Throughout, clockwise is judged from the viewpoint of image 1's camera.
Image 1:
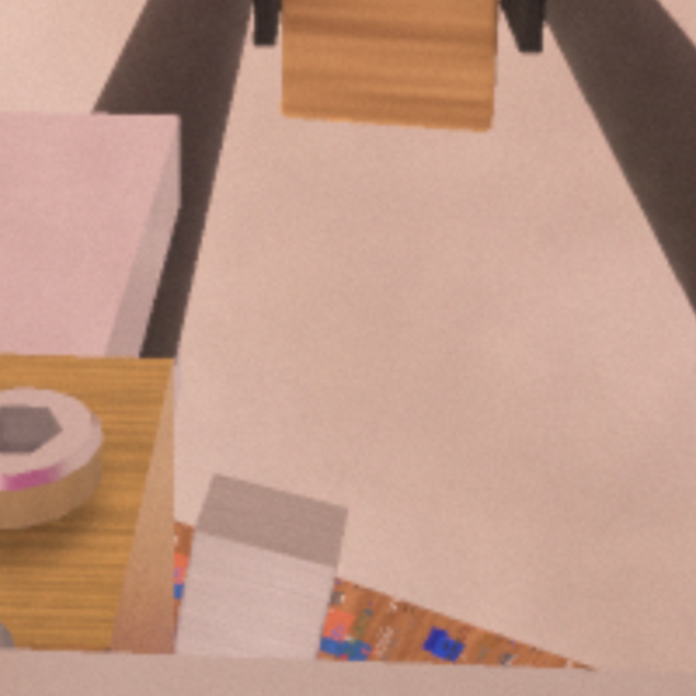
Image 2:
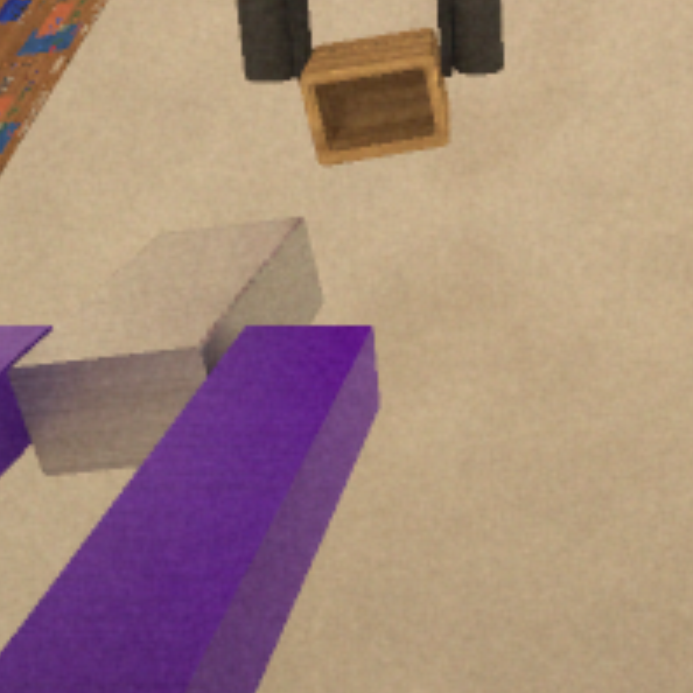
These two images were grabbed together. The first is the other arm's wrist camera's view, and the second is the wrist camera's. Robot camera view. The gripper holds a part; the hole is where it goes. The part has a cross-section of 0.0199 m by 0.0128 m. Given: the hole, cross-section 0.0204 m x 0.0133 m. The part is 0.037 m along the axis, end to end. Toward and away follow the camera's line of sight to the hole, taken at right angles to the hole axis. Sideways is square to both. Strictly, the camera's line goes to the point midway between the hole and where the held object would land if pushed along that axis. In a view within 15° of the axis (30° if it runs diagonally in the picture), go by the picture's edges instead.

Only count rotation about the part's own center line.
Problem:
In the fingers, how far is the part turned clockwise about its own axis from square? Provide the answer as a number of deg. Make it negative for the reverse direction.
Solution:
+7
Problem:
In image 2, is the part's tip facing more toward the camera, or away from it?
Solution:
away
